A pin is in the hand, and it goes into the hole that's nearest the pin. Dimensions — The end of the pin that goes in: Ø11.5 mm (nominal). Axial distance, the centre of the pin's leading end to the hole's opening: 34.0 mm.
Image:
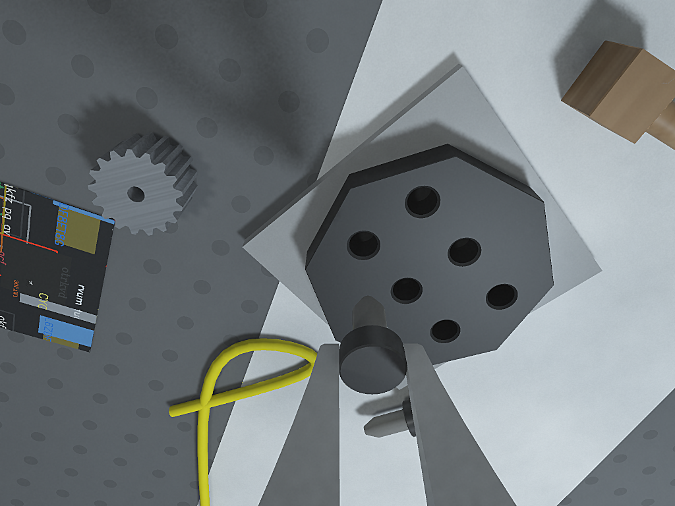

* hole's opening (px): (363, 245)
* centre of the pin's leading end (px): (367, 301)
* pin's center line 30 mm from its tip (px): (372, 358)
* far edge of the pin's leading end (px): (368, 306)
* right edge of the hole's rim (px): (377, 244)
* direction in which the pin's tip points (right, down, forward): [0.01, -0.50, 0.87]
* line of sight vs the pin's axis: 36°
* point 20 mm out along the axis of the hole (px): (365, 271)
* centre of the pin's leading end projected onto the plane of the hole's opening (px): (363, 254)

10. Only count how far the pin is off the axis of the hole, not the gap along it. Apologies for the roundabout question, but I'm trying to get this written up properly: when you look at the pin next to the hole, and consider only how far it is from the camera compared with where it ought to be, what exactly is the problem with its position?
It's too far from the camera

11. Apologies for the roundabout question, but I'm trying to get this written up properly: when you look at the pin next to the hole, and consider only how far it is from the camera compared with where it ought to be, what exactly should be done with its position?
Move it closer to the camera

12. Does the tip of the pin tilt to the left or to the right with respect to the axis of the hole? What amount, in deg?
right, 1°

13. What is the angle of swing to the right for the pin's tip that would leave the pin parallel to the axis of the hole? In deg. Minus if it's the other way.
-1
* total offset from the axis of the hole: 4.1 mm
